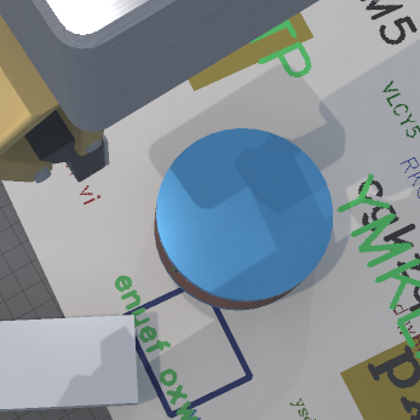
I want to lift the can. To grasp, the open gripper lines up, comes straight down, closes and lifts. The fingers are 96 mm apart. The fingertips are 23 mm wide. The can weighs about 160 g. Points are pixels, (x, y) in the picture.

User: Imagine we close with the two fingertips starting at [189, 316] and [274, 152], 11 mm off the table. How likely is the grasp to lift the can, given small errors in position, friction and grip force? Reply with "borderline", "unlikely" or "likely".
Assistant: borderline
